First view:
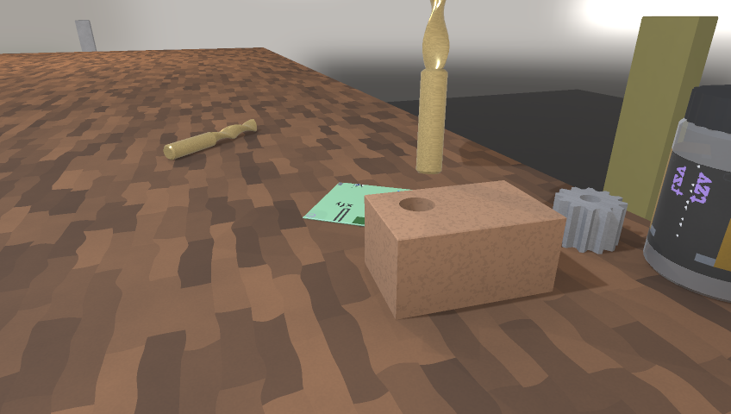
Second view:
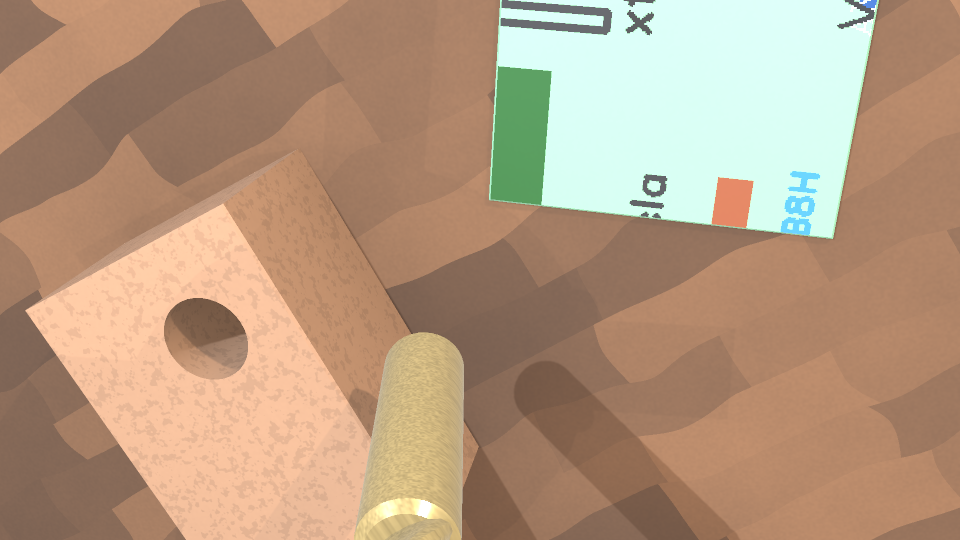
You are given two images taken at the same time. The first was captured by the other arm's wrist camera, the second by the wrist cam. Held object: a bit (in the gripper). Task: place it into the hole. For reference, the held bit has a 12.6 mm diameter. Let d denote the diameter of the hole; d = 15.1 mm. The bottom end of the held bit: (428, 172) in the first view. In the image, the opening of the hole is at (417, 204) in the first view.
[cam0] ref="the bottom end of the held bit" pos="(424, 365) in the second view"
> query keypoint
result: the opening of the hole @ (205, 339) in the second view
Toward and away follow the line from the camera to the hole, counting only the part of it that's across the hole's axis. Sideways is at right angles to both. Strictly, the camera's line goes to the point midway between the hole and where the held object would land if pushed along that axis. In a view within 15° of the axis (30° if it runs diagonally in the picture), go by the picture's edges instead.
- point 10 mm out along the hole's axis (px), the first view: (418, 181)
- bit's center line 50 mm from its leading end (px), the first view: (434, 66)
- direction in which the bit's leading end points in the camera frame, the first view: [-0.03, 0.98, 0.20]
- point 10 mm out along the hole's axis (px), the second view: (178, 366)
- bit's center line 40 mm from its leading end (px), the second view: (411, 508)
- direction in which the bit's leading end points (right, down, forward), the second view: [-0.01, -0.36, 0.93]
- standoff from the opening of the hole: 1.2 mm
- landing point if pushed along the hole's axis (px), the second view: (426, 361)
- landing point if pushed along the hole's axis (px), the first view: (428, 175)
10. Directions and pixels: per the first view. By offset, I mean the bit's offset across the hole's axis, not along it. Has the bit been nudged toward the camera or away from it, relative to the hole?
Away from it
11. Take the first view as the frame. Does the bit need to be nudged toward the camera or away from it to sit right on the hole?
Toward it
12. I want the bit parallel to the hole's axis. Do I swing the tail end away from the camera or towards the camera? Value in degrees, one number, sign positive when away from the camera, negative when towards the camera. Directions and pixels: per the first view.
-12
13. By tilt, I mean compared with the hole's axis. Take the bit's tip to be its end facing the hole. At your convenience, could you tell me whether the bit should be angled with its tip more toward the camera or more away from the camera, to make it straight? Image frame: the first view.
Away
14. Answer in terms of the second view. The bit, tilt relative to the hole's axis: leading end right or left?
left
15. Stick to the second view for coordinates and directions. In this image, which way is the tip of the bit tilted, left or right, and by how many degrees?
Left, 9 degrees
